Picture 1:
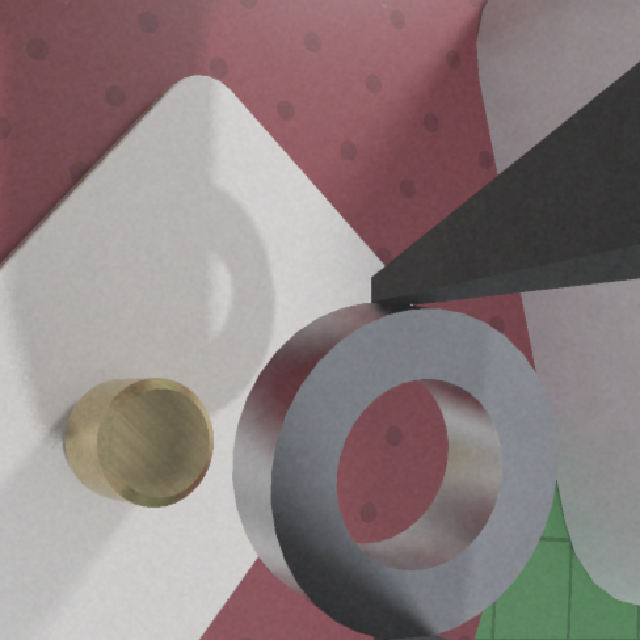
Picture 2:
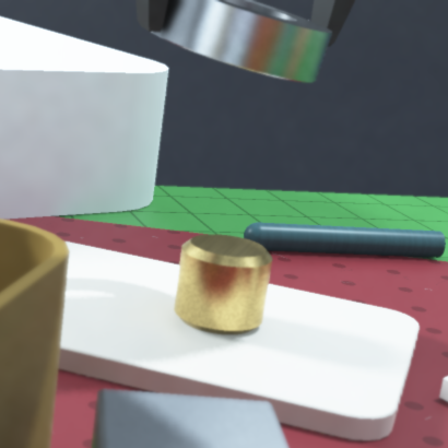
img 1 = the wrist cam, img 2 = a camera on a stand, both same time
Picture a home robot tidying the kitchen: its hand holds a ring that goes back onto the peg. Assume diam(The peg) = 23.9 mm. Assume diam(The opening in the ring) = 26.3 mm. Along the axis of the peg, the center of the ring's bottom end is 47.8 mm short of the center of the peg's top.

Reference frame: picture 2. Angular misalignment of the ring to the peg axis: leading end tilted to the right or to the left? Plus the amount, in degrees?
10° left
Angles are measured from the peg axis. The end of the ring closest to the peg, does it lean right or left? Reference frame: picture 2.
It leans left.
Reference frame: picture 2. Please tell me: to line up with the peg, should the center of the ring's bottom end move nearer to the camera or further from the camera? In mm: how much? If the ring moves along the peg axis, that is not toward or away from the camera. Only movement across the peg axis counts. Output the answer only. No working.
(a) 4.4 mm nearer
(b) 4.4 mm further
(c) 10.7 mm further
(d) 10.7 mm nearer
d
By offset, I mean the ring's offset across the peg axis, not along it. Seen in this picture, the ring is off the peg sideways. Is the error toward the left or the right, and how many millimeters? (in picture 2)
Toward the left, 6.0 mm
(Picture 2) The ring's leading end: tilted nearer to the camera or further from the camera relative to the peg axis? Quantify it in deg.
0°
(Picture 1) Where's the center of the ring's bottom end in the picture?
[372, 455]
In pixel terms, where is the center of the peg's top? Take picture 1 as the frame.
[161, 442]
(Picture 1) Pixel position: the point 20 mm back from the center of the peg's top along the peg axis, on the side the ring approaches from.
[211, 448]
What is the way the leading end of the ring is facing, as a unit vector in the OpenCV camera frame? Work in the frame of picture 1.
[-0.35, -0.05, 0.94]
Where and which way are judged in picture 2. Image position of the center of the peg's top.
[228, 245]
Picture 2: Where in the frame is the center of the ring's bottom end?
[231, 53]
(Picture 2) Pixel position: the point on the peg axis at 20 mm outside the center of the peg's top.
[238, 170]
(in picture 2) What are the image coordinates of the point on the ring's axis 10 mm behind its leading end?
[243, 15]
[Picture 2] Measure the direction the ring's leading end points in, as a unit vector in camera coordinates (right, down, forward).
[-0.29, 0.91, 0.30]
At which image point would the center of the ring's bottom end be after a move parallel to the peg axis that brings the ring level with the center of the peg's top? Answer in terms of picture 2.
[207, 231]
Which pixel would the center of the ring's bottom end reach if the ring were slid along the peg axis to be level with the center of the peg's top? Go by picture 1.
[220, 441]
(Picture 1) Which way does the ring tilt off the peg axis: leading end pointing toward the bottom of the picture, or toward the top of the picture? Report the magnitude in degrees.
9° up
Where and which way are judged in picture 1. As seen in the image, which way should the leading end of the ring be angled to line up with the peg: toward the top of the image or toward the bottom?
bottom
